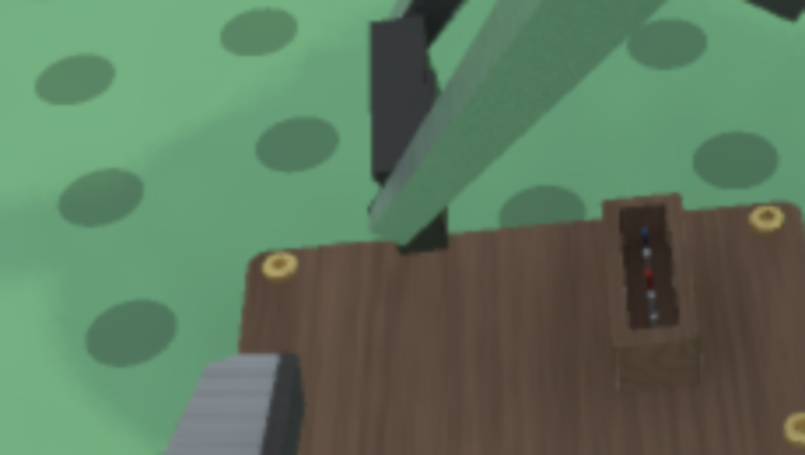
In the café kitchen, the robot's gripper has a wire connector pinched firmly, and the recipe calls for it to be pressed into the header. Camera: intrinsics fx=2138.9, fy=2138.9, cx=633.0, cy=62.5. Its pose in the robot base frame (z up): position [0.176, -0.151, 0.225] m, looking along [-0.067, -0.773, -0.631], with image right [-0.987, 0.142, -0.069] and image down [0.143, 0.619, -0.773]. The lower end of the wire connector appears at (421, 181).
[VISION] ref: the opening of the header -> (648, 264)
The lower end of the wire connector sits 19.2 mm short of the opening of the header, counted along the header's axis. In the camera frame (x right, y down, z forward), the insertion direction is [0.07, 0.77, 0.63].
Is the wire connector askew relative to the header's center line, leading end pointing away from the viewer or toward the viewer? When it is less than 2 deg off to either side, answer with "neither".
away
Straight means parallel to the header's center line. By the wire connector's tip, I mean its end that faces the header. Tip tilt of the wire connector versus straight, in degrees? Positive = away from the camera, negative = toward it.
+9°
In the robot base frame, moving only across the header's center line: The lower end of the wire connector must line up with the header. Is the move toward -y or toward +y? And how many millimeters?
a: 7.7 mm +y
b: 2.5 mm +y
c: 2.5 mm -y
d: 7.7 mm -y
b
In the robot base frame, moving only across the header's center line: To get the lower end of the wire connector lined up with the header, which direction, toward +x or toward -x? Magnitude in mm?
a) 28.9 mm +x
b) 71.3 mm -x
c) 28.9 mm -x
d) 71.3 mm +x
c
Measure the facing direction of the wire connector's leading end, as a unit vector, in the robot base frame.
[-0.04, -0.16, -0.99]
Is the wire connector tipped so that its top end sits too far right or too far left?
left
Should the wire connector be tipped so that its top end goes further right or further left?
right
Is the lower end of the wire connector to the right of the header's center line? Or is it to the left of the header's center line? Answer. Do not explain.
left
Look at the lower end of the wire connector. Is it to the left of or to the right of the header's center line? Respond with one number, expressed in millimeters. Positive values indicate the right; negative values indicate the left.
-28.9
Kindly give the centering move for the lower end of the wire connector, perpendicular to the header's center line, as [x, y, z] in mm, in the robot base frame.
[-28.9, 2.5, 0.0]
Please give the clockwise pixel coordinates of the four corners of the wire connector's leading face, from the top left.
(395, 116), (443, 110), (449, 250), (398, 257)
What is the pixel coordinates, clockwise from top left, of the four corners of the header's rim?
(618, 207), (666, 203), (680, 325), (629, 330)
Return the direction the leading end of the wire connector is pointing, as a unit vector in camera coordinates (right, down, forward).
[0.09, 0.66, 0.75]
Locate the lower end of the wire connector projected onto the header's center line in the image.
(638, 162)
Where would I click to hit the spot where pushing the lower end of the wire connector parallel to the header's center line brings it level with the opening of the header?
(440, 283)
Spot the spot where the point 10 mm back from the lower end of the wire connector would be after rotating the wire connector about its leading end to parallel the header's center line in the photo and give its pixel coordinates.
(411, 124)
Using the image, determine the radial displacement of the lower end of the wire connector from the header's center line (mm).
29.0
